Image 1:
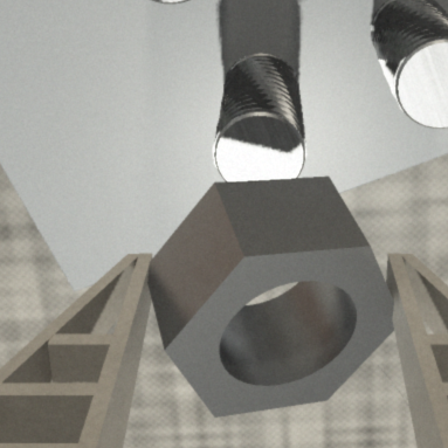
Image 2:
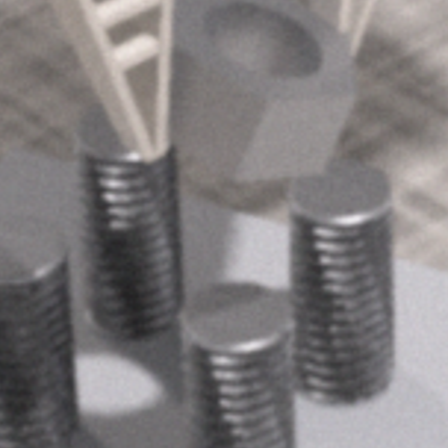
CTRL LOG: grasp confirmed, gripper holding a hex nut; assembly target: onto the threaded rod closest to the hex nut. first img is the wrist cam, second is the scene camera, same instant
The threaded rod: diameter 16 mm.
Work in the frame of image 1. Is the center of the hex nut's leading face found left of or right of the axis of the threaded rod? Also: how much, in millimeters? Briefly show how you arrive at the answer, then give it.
Leading end at x=256, y=257, threaded rod at x=259, y=155
Gap along the axis ≈ 32.9 mm
Pushed straight on, it lands at x=259, y=155
Its miss has a component of 0.0 px right
Scale that way ≈ 5.97 px/mm
Offset = 0.0 / 5.97 = 0.0 mm
Answer: 0.0 mm
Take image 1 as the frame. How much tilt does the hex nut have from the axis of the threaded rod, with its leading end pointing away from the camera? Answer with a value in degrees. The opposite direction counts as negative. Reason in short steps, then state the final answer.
Leading end at x=256, y=257
10 mm back along its center line: x=280, y=313
If it were straight, that would be at x=255, y=301
The difference has a component of 14.3 px away from the camera
At about 7.15 px/mm, that's 14.3 / 7.15 = 2.0 mm
Its back end leans asin(2.0 / 10) = 12° that way, so its leading end points toward the camera
Answer: -12
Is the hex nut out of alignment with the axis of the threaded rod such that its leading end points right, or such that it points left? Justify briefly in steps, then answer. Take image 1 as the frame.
Leading end at x=256, y=257
10 mm back along its center line: x=280, y=313
If it were straight, that would be at x=255, y=301
The difference has a component of 25.0 px right
At about 8.38 px/mm, that's 25.0 / 8.38 = 3.0 mm
Its back end leans asin(3.0 / 10) = 17° that way, so its leading end points left
Answer: Left
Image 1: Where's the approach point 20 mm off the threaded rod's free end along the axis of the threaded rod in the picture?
x=258, y=211
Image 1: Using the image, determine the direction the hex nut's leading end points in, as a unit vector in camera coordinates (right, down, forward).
[-0.29, -0.52, 0.80]
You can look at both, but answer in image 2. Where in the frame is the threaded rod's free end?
x=236, y=312
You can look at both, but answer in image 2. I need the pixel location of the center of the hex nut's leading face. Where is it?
x=229, y=120
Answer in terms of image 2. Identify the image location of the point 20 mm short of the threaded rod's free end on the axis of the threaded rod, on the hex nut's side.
x=232, y=197
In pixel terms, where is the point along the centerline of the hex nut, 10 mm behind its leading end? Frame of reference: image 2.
x=254, y=61
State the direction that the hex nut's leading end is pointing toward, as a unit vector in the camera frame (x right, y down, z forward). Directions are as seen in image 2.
[-0.36, 0.82, 0.45]
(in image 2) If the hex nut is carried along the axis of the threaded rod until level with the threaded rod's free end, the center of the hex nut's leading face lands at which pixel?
x=236, y=312
